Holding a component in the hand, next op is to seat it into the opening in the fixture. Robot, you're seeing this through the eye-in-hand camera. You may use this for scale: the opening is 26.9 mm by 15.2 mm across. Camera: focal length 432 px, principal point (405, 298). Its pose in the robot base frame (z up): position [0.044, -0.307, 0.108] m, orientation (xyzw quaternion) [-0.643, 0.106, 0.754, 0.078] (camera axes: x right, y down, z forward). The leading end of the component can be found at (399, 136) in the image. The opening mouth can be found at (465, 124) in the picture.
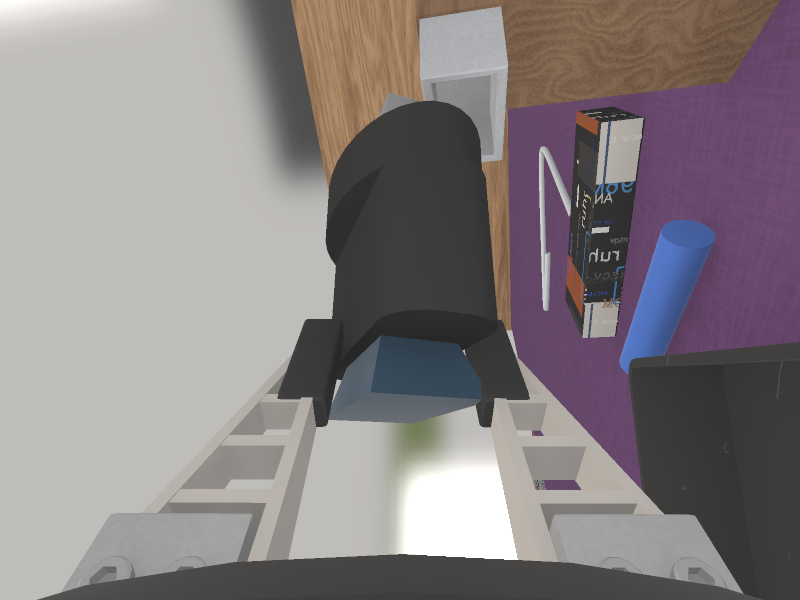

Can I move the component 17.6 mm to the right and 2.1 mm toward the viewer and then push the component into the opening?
No. Roll the component 29° anticlockwise, as seen from its back end. Then make that move, and push it straight in.
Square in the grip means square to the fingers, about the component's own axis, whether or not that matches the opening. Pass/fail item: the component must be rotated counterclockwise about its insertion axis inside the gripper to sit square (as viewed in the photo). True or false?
True
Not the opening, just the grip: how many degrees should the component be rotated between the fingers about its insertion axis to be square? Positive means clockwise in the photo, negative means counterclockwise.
-20°
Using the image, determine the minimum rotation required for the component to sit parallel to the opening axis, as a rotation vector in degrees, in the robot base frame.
[0, 0, 0]
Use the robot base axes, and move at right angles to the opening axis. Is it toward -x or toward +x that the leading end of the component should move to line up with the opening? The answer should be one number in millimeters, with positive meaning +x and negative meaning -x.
+0.6
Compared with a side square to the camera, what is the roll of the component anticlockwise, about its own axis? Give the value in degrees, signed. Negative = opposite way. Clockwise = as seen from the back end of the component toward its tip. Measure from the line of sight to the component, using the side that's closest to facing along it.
-19
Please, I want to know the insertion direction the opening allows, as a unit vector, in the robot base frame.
[-0.13, 0.99, 0.00]
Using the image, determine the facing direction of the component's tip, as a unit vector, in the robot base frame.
[-0.13, 0.99, 0.00]
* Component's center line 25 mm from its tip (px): (398, 216)
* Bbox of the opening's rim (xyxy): [431, 76, 497, 162]
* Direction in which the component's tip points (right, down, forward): [0.00, -0.93, 0.38]
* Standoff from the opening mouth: 0.7 mm
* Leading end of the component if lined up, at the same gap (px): (466, 126)
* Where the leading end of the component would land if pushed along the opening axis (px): (399, 134)
